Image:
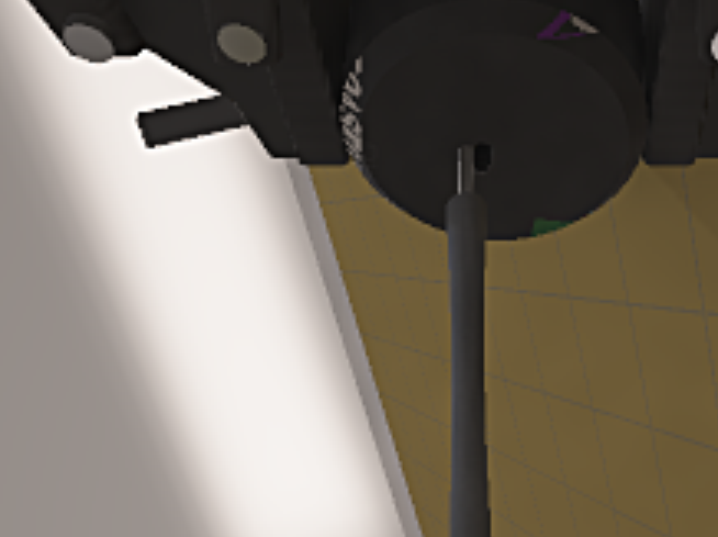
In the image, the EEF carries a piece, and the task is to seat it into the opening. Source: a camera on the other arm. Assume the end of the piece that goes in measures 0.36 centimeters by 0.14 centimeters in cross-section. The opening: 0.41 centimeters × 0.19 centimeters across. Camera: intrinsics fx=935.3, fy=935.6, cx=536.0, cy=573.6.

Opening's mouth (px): x=482, y=159
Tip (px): x=465, y=157
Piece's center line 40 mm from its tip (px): x=469, y=493
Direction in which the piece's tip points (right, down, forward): [-0.03, -0.96, 0.29]
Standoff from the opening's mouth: 0.0022 m
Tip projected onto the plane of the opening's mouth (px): x=465, y=141
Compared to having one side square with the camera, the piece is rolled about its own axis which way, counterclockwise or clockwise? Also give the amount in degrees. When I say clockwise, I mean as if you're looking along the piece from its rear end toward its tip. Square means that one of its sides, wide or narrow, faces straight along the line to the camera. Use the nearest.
Hard to tell from this view: somewhere between 24° clockwise and 8° counterclockwise. I'd look again from closer, or from another side.
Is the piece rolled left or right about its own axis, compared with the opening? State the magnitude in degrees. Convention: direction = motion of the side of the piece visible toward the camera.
Unclear from this view: probably between 27° left and 6° right. I'd look again from closer, or from another side.
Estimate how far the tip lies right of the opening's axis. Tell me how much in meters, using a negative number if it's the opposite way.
-0.0019
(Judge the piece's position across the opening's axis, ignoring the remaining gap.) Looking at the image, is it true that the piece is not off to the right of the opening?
Yes
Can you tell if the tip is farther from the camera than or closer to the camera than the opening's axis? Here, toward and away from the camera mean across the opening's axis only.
Closer
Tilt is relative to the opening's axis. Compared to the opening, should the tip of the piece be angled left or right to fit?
Right.
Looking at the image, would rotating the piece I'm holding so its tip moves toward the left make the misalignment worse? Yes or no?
Yes
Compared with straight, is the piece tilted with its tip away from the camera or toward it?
It's tilted with its tip toward the camera.
